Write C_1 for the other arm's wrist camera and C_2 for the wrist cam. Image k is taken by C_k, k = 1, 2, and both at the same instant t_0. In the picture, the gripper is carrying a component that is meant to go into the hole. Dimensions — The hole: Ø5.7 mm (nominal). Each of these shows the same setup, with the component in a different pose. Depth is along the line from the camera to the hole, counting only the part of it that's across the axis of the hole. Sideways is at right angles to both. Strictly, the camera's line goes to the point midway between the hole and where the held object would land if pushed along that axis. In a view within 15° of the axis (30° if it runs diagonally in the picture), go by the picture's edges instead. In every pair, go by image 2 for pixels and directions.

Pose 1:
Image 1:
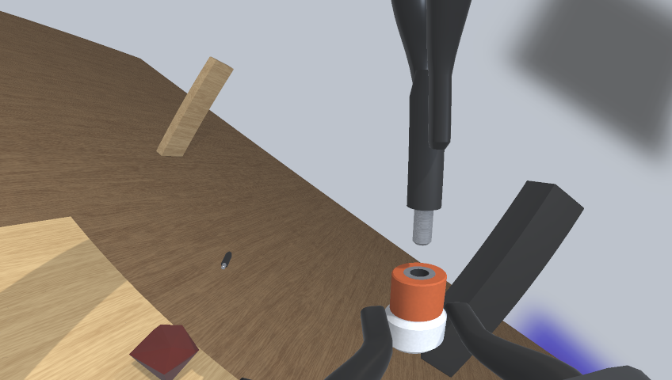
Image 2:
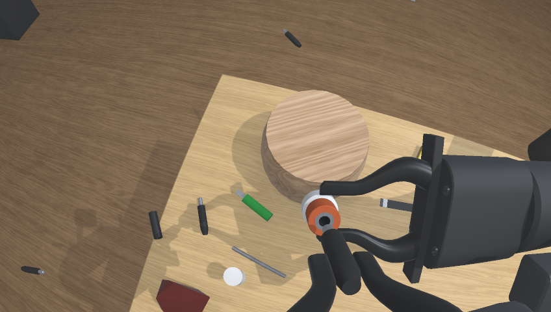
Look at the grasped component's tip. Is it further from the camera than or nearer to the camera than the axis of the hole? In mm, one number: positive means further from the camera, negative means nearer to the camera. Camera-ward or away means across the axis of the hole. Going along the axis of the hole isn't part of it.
0.0
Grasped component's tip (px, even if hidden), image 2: (327, 228)

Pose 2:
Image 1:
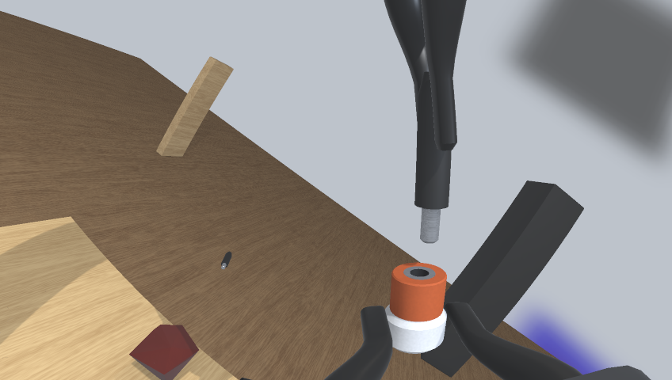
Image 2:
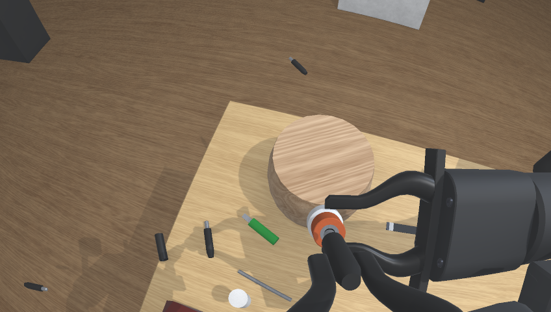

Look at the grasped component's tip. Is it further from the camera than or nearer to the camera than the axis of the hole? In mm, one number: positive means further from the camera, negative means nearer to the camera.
-3.2
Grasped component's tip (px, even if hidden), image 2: (329, 234)

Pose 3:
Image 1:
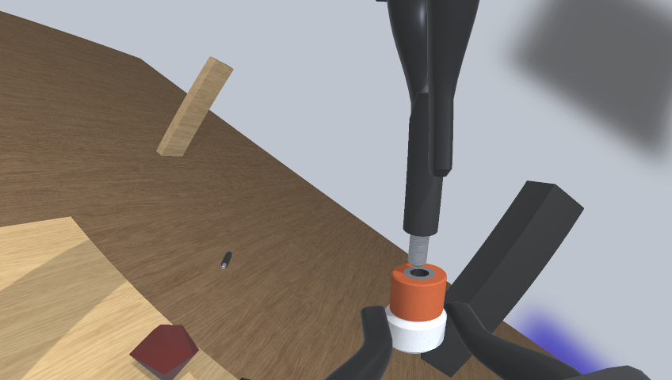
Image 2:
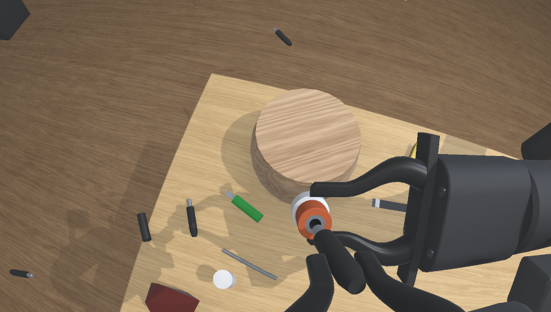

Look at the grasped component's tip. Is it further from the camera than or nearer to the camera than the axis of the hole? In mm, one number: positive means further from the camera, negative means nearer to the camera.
+1.3
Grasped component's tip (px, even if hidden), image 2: (317, 229)

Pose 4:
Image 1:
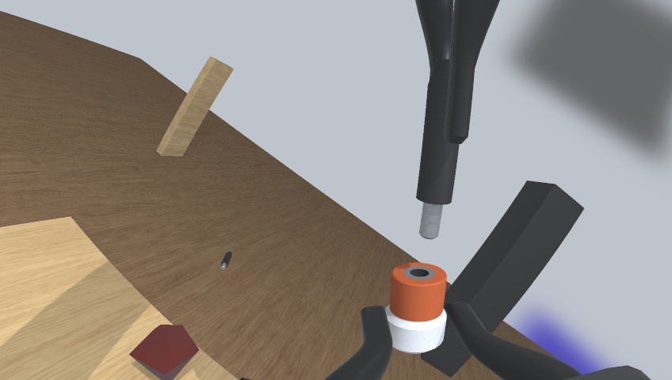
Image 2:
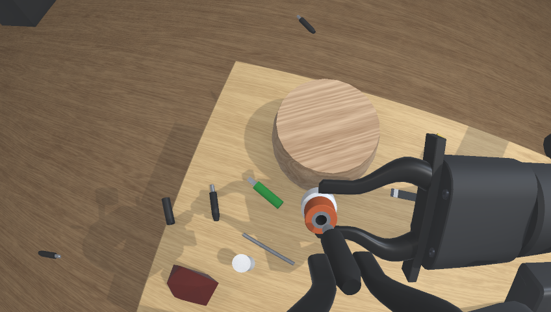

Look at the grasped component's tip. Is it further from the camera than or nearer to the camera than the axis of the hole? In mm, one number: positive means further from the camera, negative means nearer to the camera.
-0.7
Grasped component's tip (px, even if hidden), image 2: (327, 228)

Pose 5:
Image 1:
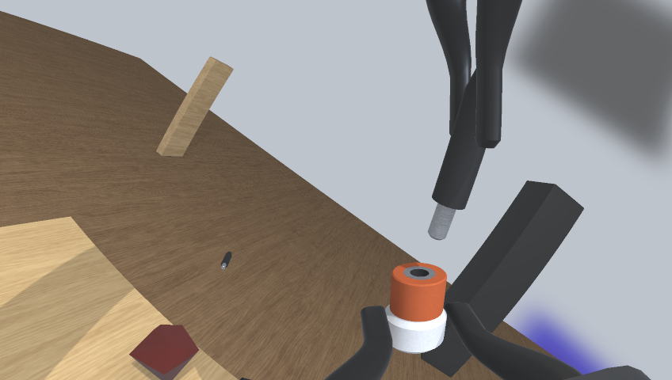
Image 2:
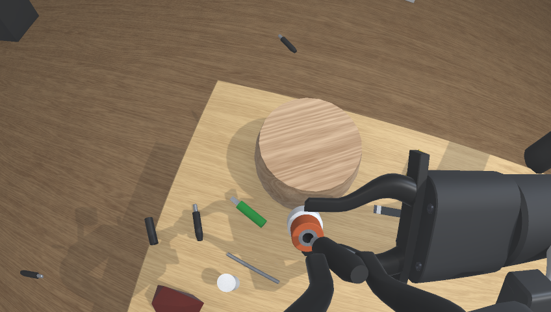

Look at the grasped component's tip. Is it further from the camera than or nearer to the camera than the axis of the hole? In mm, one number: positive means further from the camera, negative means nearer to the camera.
-2.8
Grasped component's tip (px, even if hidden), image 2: (315, 242)
